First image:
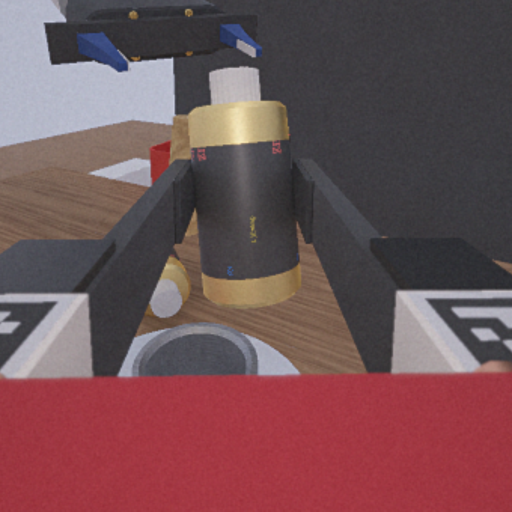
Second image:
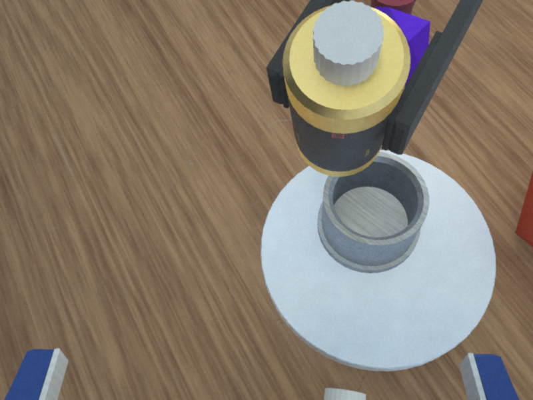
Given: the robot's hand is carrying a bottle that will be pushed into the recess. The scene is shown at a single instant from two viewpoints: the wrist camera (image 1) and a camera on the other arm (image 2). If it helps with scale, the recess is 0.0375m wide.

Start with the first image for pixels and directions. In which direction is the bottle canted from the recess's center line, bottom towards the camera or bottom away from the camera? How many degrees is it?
Towards, 14°
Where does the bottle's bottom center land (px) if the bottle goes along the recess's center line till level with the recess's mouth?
[252, 365]
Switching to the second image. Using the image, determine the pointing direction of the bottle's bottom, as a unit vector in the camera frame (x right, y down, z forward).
[0.12, 0.20, 0.97]
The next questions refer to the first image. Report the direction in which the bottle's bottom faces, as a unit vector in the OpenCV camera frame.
[0.09, 1.00, 0.01]
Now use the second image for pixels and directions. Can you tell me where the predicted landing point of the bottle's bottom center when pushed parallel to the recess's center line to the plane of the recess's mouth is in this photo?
[334, 173]
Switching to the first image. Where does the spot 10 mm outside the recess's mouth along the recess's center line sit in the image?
[195, 338]
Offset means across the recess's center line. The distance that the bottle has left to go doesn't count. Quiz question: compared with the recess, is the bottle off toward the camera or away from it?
Toward it
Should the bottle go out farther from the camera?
Yes
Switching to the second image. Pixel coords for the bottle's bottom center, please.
[338, 136]
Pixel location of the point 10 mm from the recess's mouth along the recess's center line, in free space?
[378, 185]
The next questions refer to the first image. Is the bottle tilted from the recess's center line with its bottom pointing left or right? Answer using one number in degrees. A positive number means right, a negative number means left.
4
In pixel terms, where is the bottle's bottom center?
[253, 291]
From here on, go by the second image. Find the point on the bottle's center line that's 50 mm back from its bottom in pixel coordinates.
[343, 81]
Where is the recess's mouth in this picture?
[375, 196]
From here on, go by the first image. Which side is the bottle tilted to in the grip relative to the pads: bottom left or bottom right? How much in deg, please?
Right, 5°
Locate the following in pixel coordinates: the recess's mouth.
[196, 361]
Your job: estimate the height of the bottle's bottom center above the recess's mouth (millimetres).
30.4 mm
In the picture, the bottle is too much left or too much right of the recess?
Too much right
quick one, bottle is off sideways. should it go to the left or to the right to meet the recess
to the left
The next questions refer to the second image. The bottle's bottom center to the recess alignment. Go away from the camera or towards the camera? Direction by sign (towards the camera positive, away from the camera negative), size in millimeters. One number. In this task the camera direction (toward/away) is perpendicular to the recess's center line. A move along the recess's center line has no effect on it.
7.9
